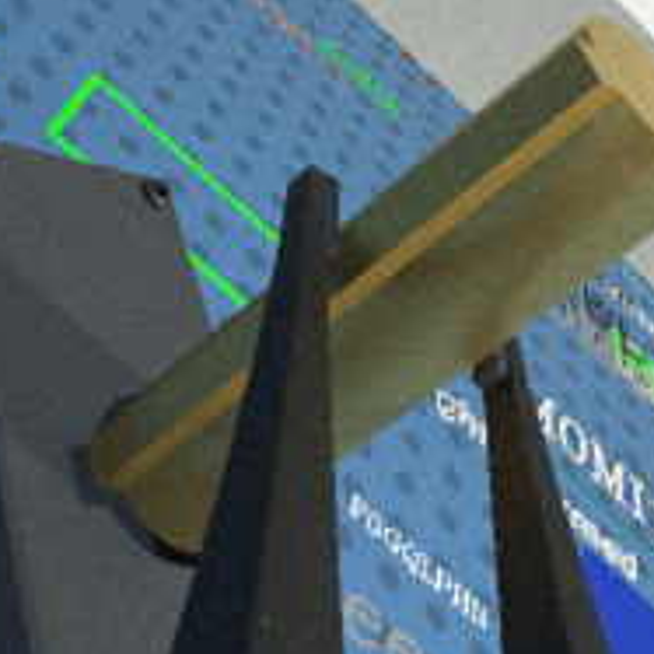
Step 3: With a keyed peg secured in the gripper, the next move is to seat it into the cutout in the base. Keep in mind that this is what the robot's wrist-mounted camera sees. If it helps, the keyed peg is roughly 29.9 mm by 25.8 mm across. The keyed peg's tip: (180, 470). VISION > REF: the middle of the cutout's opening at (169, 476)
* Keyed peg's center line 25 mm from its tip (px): (290, 384)
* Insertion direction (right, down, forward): [-0.68, 0.63, 0.38]
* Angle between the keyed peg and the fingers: 90.1°
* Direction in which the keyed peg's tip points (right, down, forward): [-0.68, 0.63, 0.38]
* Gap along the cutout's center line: 3 mm
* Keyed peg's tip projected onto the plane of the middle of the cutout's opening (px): (169, 478)
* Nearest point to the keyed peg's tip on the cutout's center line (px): (180, 468)
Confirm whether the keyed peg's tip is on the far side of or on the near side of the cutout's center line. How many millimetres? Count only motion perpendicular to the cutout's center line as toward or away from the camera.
0 mm
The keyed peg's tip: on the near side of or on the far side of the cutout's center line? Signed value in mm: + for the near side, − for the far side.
0
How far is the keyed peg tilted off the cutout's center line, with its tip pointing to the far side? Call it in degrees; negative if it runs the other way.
0.0
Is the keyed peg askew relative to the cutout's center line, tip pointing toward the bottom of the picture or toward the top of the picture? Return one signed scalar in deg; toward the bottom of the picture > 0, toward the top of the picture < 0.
0.0
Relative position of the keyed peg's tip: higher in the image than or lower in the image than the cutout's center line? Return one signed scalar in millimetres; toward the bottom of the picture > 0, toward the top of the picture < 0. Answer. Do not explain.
0
